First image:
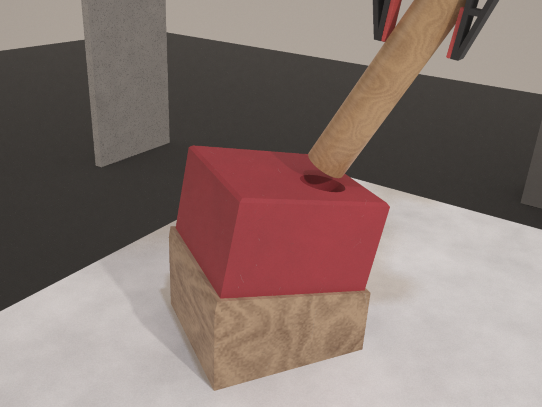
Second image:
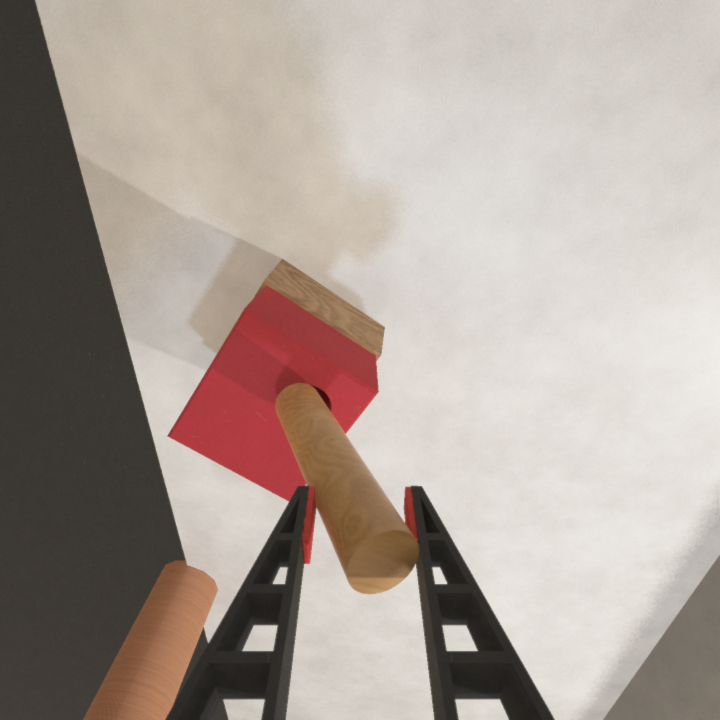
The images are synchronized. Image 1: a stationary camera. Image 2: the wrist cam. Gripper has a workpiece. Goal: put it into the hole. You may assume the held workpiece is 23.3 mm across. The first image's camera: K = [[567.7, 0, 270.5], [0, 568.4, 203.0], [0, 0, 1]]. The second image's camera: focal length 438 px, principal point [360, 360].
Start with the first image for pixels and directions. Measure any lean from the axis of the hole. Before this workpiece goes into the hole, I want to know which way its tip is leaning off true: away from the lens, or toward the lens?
Away from the lens

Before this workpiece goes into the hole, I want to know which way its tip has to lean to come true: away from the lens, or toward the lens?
Toward the lens

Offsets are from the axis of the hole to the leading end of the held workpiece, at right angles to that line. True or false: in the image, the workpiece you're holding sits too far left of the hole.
True

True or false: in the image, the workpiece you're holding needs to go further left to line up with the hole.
False

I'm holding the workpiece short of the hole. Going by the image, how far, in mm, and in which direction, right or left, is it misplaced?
1.0 mm, left

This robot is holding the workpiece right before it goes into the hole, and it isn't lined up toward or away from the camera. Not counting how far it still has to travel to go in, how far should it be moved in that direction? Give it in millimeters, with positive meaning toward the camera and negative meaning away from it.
+7.1 mm

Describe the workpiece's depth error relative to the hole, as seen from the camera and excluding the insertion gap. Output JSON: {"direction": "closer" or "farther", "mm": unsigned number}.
{"direction": "farther", "mm": 7.1}

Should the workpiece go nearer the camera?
Yes

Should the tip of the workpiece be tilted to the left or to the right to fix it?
The tip should be tilted to the right.

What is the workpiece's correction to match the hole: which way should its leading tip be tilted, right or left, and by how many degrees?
Right, 19.9 degrees

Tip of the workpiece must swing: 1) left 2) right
2
